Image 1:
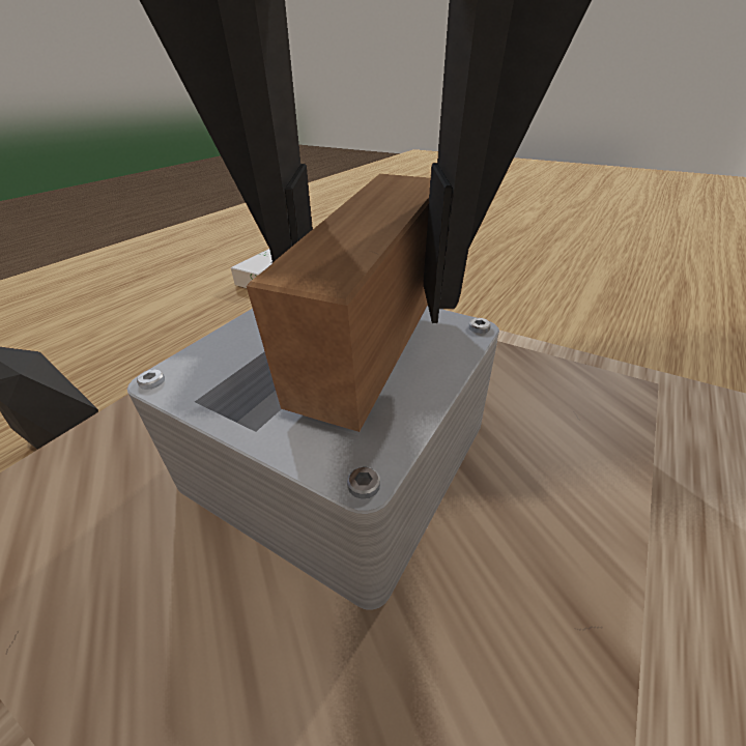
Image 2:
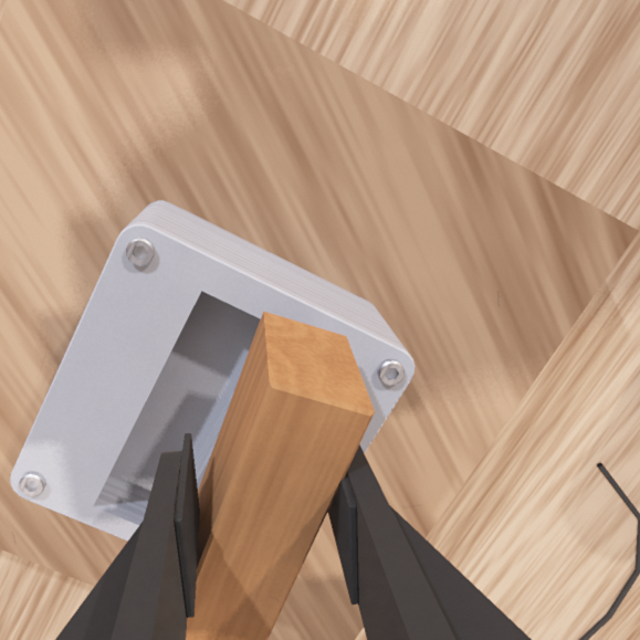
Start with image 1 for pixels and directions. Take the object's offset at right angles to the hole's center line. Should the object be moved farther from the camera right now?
Yes

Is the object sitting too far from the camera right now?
No

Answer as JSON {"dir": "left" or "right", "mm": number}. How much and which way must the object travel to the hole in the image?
{"dir": "left", "mm": 16.7}

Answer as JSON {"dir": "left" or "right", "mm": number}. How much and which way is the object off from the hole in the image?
{"dir": "right", "mm": 16.7}

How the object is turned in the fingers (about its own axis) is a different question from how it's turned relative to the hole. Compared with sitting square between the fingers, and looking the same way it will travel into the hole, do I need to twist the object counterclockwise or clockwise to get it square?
counterclockwise

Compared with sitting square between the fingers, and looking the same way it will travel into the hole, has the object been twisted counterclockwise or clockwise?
clockwise

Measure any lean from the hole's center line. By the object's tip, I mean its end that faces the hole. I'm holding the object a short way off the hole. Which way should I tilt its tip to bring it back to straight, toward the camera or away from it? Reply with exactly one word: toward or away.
toward

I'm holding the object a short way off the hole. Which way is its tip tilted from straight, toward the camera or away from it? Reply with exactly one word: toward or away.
away

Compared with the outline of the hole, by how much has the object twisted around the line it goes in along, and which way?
Anticlockwise, 9°.

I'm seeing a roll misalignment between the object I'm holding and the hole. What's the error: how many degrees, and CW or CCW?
9° CCW

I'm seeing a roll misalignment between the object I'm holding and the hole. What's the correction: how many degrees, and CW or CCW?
9° CW
